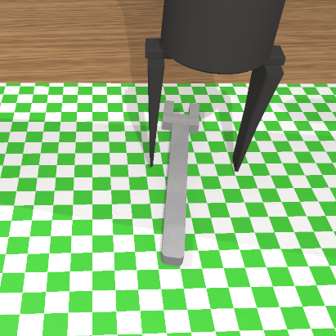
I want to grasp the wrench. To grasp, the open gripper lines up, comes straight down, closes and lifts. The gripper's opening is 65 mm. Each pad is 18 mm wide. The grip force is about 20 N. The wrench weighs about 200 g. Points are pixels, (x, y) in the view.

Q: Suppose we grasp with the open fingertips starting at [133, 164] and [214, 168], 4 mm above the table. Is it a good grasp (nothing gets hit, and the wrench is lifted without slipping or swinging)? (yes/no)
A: yes
